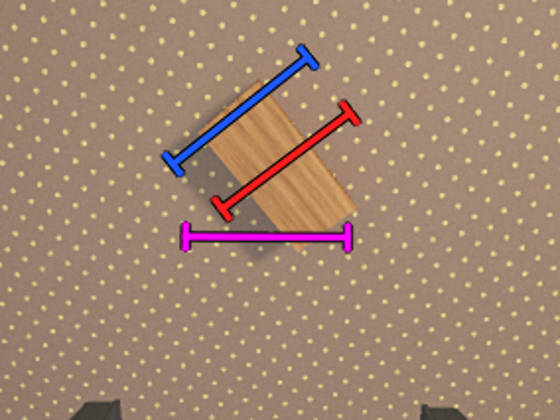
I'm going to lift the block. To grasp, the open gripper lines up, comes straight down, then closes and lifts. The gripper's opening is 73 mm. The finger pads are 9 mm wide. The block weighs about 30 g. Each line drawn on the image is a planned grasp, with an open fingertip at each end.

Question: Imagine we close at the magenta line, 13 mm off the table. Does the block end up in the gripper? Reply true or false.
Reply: false
